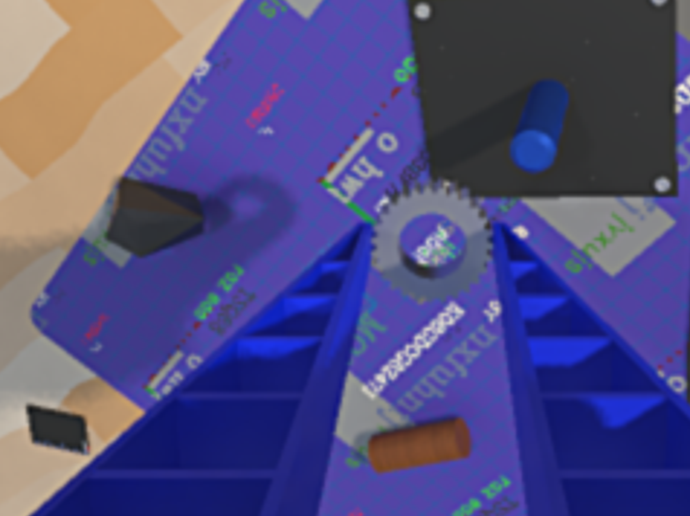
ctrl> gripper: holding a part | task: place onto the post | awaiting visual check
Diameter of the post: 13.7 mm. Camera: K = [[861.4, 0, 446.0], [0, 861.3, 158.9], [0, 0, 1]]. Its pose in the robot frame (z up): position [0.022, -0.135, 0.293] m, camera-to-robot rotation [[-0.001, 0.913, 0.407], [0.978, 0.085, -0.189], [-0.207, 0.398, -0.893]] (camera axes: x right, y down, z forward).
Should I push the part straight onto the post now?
Not yet. Tilt the part's back end 8.1° left and 13.6° farther from the camera, pivoting on its leading end. Shift the part 16.8 mm right. Then slide it straight on.
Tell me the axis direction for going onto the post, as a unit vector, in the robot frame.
[0.00, 0.00, -1.00]
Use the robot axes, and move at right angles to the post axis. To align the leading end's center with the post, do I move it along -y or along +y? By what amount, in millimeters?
+y, 16.0 mm
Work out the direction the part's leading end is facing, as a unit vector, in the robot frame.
[0.18, -0.20, -0.96]
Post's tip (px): (531,154)
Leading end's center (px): (432,234)
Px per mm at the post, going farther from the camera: 3.0
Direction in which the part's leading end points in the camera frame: [0.00, -0.24, 0.97]
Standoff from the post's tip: 63.5 mm
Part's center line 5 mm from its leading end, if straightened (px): (428,244)
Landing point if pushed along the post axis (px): (479,134)
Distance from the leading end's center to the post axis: 16.8 mm
